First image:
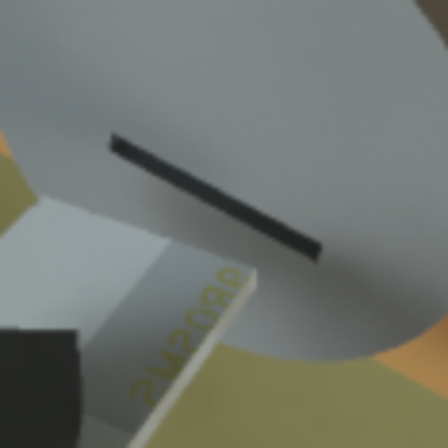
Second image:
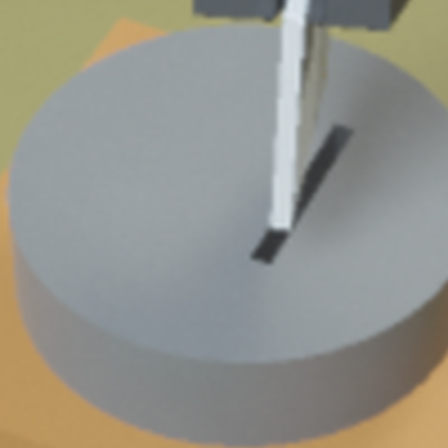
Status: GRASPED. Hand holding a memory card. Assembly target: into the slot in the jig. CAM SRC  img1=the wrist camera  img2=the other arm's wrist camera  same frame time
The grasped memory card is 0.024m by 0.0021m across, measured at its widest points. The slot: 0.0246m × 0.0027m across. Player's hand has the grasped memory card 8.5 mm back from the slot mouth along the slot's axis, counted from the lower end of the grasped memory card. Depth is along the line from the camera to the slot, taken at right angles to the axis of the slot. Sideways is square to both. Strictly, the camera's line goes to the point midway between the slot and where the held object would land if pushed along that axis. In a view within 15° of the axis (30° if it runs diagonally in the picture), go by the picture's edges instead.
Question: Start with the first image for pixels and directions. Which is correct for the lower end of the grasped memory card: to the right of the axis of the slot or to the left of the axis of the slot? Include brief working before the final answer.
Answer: Leading end at (146, 237), slot at (212, 196)
Gap along the axis ≈ 8.5 mm
Pushed straight in, it lands at (190, 187)
Its miss has a component of 22.1 px left
Scale that way ≈ 9.91 px/mm
Offset = 22.1 / 9.91 = 2.2 mm
Answer: Left

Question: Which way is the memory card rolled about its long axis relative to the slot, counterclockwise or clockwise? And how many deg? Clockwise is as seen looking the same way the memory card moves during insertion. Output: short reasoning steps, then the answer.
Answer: Across its leading end, its midline runs from (45, 202) to (257, 275)
Matched to the slot, that would run from (43, 180) to (255, 297)
So it's rolled about 14° counterclockwise
Answer: Counterclockwise, 14°

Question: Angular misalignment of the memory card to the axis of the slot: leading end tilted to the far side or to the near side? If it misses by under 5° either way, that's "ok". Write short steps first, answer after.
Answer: If it were straight, the memory card would be seen about 52° from end-on
It's seen about 53° from end-on
Its tail end leans 53 - 52 = 1° to the far side, so its leading end points to the near side
Answer: ok

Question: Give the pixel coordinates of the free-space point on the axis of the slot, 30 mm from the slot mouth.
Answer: (35, 404)

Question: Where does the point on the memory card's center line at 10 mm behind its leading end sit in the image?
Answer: (88, 306)

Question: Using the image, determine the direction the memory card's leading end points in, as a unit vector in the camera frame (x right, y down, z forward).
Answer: [0.47, -0.53, 0.70]

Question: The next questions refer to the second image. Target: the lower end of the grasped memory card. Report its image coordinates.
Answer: (299, 154)

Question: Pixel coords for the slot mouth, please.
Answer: (303, 192)

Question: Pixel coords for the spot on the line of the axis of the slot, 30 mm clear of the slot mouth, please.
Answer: (308, 0)

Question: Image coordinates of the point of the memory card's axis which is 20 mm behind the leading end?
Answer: (308, 26)

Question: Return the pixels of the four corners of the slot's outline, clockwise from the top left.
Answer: (335, 123), (355, 129), (270, 265), (249, 257)

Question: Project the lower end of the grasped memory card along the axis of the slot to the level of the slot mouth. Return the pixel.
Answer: (297, 206)
